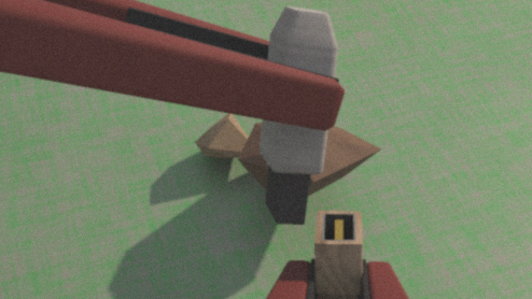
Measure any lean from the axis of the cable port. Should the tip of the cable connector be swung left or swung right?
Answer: It should be swung right.
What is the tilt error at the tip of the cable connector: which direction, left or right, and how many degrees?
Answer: Left, 7.0°
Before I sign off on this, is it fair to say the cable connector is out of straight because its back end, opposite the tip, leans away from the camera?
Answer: Yes
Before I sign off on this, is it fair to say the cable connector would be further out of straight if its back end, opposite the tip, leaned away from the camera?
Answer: Yes
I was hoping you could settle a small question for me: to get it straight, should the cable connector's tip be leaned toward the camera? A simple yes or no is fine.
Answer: No
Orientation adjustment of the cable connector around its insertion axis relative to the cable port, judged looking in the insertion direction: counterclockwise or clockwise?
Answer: clockwise
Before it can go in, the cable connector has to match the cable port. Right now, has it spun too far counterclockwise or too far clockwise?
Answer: counterclockwise
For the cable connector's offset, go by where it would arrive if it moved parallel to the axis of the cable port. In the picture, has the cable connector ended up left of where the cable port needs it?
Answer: Yes
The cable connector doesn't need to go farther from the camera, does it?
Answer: Yes, it does.
